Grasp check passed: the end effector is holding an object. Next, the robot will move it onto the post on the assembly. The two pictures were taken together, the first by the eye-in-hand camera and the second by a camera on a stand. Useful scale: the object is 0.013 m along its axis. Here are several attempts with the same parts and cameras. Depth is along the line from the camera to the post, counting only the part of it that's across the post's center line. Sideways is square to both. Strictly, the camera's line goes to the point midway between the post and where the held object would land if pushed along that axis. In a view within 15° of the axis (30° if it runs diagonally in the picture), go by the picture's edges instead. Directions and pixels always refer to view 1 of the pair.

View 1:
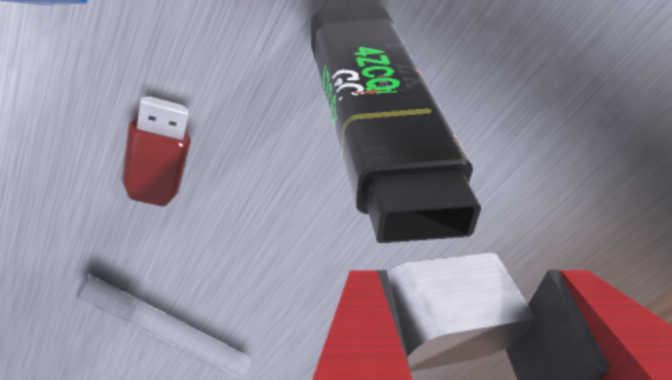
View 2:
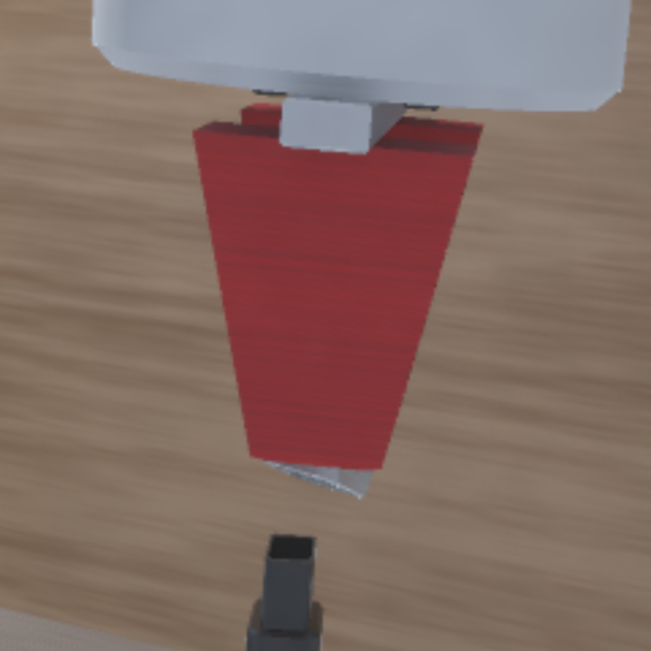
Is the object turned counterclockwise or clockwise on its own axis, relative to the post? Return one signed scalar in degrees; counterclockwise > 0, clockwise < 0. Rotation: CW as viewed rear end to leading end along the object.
-16

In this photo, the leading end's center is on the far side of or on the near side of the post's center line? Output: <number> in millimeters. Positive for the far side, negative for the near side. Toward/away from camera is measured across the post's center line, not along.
2

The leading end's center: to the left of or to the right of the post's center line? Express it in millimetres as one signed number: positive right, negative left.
-3
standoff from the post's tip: 11 mm

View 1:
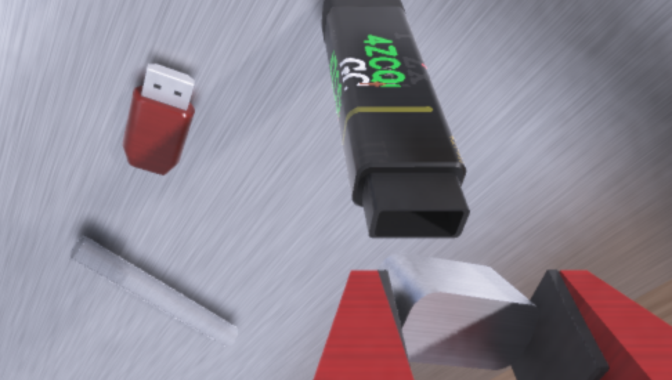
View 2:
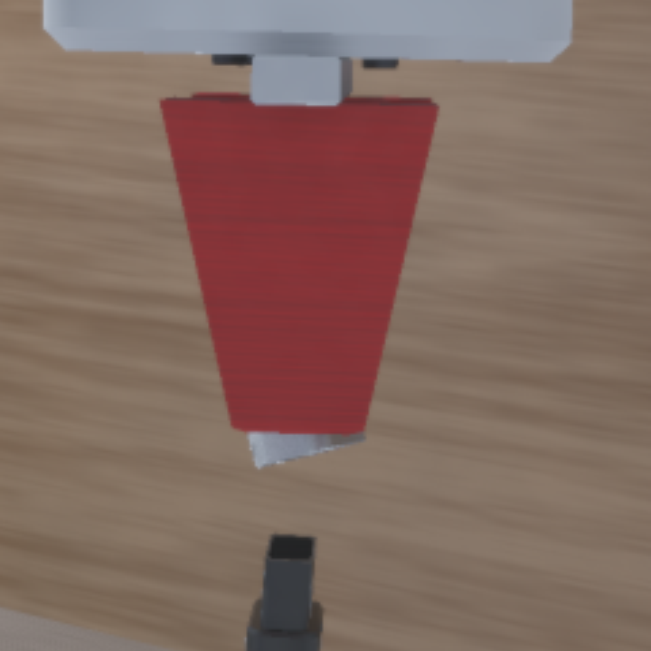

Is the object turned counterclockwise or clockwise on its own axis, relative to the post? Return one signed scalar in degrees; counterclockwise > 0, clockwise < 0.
-16

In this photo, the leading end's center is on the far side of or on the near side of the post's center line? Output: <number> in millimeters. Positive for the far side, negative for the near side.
2

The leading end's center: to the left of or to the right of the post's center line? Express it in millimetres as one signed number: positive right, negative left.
-1
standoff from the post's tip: 14 mm
